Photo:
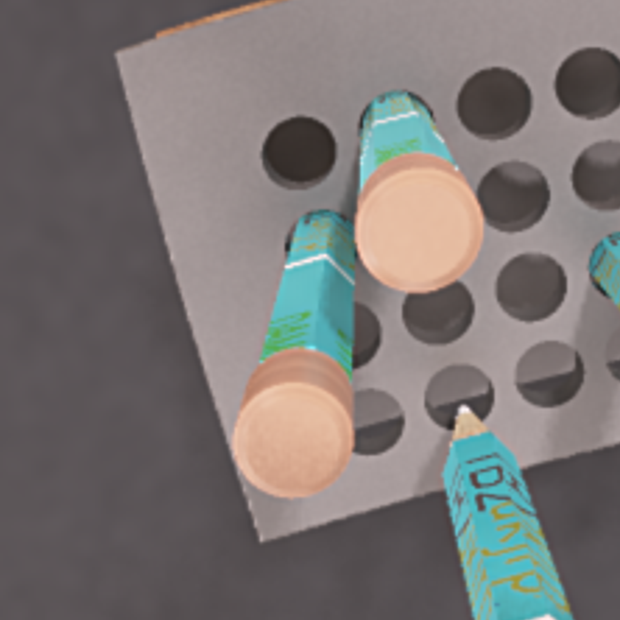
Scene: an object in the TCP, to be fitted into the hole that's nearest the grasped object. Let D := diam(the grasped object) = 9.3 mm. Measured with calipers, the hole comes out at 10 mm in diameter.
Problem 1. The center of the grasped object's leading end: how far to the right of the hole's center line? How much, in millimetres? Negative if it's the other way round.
0.2
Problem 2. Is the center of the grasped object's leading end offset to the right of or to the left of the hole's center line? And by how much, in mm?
0.2 mm right
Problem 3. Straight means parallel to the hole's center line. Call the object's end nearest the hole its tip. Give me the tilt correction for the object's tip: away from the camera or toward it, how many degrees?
Away from the camera, 2°
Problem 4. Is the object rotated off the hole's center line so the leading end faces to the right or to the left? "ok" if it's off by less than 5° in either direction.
ok
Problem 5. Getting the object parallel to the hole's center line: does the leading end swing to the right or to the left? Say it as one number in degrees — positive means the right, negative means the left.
0
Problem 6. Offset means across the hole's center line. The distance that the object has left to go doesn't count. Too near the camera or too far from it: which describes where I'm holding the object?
Too far from it.
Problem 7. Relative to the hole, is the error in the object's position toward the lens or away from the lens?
Away from the lens
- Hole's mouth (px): [459, 397]
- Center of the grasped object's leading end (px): [463, 408]
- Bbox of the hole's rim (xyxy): [424, 364, 494, 431]
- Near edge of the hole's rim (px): [451, 365]
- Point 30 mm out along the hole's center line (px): [478, 473]
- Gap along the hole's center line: 2.2 mm
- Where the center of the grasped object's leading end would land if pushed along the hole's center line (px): [462, 403]
